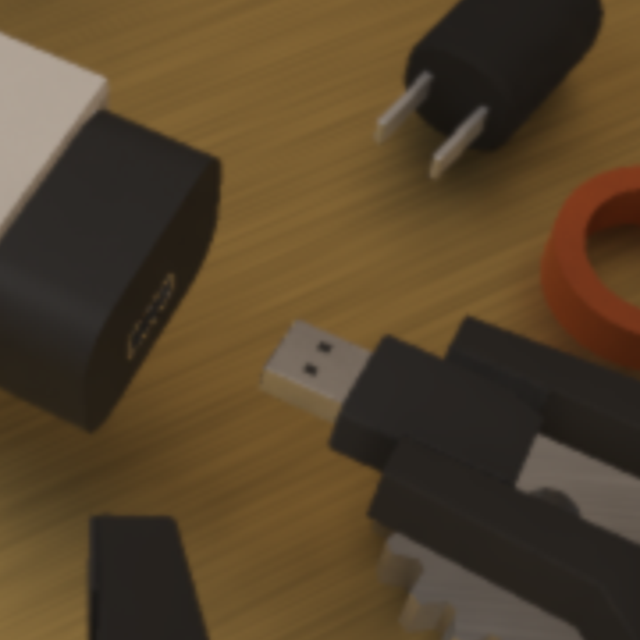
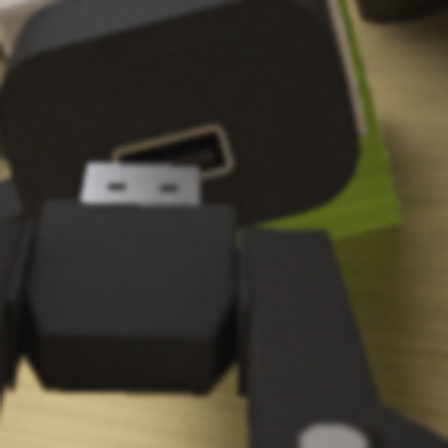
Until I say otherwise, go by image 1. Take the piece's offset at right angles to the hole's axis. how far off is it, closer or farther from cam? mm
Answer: closer, 6 mm
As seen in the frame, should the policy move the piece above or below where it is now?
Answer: Below
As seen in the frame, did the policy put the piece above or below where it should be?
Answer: Above
